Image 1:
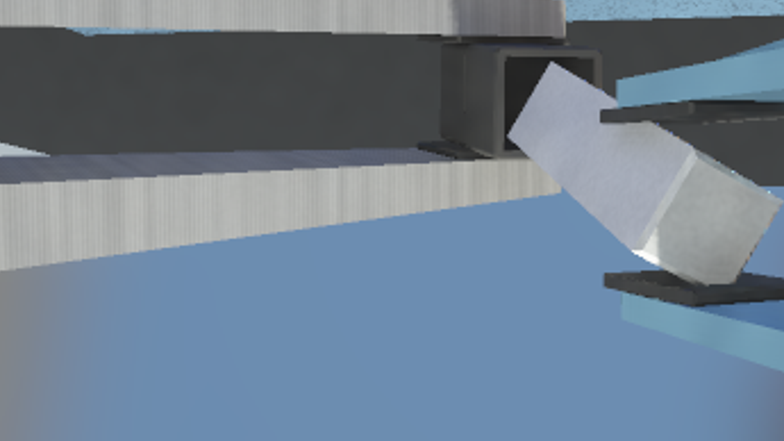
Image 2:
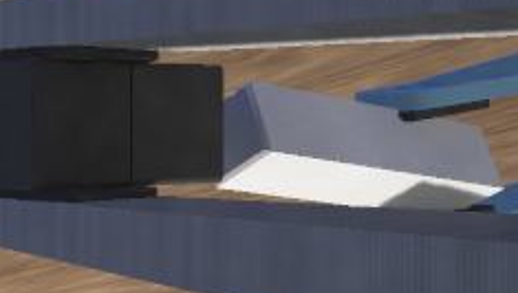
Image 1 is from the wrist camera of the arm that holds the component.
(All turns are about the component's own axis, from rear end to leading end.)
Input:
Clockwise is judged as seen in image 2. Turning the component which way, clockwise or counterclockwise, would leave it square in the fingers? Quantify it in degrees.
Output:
29.0° clockwise
